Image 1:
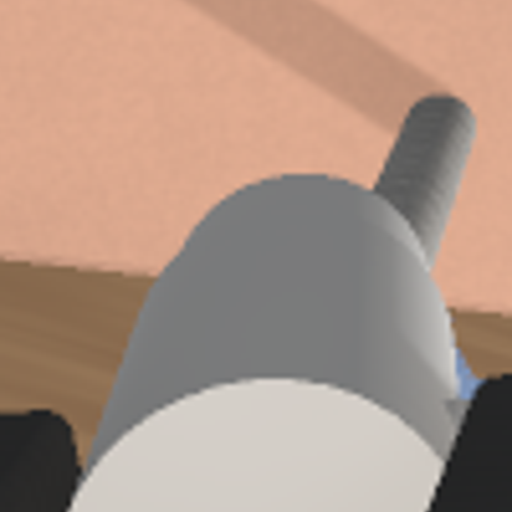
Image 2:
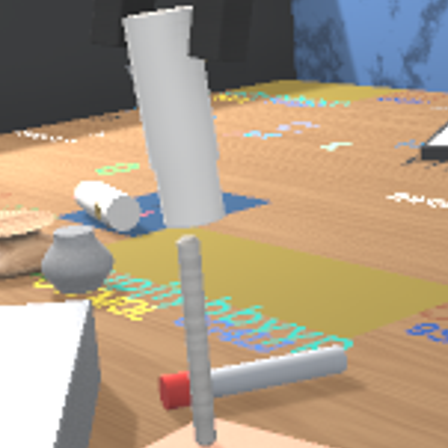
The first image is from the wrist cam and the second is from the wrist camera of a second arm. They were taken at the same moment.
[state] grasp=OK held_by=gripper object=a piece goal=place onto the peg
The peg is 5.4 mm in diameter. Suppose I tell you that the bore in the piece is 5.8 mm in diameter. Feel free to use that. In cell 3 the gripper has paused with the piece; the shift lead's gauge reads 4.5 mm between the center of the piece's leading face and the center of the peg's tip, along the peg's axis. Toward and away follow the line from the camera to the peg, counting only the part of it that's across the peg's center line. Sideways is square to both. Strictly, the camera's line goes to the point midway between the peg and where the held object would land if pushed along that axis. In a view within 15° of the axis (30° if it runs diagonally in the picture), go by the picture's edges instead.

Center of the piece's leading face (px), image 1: (302,295)
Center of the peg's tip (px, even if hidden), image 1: (373,300)
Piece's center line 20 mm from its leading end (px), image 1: (290,390)
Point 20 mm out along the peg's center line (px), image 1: (334,399)
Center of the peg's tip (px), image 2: (187,236)
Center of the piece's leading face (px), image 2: (194,220)
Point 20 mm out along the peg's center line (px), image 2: (180,152)
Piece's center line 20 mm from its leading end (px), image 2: (180,135)
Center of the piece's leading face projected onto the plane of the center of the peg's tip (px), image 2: (196,239)
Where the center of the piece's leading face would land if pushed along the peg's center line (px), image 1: (312,275)
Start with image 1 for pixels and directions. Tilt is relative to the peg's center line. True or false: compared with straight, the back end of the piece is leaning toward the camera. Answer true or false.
true
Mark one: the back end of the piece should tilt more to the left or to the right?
left
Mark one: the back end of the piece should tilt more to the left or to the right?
left
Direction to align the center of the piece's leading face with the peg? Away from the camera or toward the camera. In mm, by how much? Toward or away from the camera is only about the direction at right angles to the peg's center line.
0.0 mm
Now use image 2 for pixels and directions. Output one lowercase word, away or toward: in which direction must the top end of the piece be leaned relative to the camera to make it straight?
toward
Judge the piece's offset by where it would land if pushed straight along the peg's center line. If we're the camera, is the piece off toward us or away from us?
toward us
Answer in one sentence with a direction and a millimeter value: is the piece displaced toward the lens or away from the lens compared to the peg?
It is displaced 3.2 mm toward the lens.
